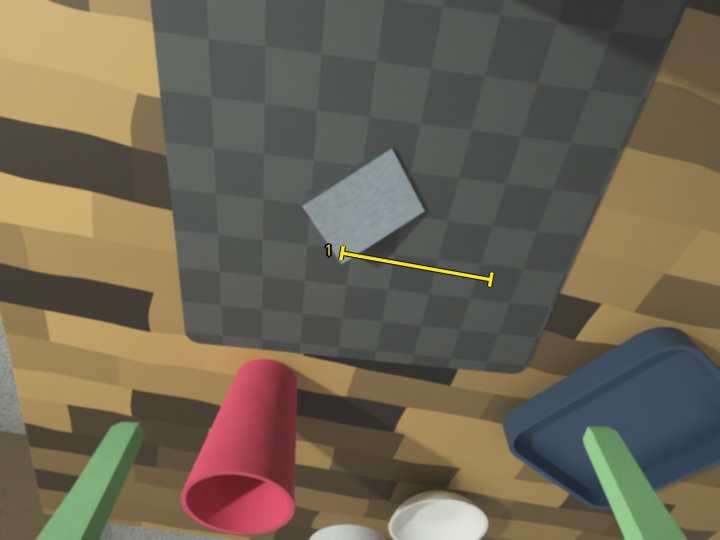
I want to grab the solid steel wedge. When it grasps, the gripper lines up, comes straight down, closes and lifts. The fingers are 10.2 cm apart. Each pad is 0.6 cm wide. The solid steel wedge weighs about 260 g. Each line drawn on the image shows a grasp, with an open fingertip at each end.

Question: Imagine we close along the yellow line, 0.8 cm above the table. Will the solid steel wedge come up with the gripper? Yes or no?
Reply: No
